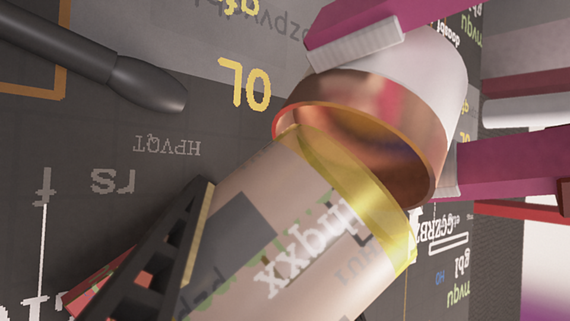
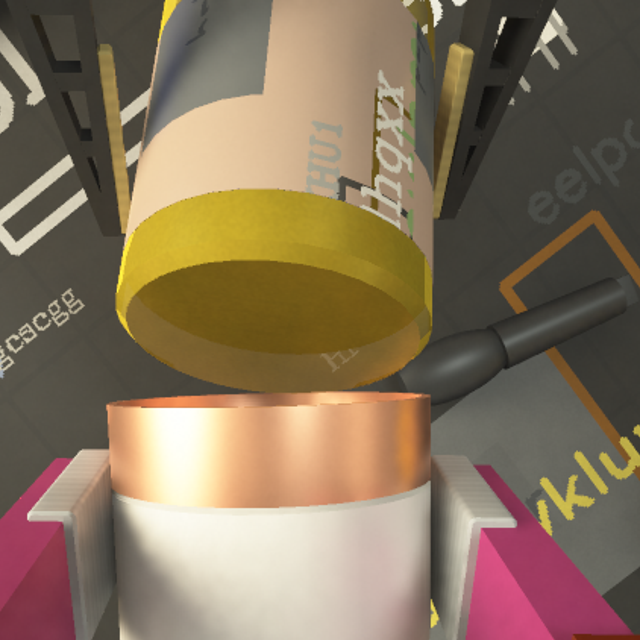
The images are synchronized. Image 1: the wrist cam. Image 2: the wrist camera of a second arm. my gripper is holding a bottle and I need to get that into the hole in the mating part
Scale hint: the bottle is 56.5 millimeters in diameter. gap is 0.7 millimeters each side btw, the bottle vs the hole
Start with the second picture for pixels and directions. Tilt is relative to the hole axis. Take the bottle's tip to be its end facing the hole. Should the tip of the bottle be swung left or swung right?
It should be swung right.
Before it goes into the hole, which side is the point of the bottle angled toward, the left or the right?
It's angled toward the left.
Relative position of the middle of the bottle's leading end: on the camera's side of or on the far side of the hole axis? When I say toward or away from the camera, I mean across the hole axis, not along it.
Camera's side
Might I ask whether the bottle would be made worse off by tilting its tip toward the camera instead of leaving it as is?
Yes
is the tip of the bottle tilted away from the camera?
no
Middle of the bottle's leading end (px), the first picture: [349, 188]
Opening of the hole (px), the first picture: [345, 164]
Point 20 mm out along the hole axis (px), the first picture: [321, 210]
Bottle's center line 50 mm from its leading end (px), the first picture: [230, 294]
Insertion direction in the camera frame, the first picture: [0.47, -0.77, 0.43]
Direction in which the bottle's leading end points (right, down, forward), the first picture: [0.76, -0.63, 0.17]
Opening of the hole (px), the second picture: [269, 398]
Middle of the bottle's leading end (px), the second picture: [272, 341]
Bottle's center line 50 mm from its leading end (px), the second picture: [291, 118]
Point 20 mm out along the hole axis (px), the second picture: [266, 293]
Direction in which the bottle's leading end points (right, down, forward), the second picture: [-0.08, 0.96, -0.28]
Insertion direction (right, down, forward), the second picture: [0.03, 0.99, 0.11]
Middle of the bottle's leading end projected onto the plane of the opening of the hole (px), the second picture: [273, 399]
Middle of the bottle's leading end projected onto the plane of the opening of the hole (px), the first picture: [360, 163]
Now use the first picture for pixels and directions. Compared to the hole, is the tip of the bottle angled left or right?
Right.
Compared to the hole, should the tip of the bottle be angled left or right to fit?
Left.
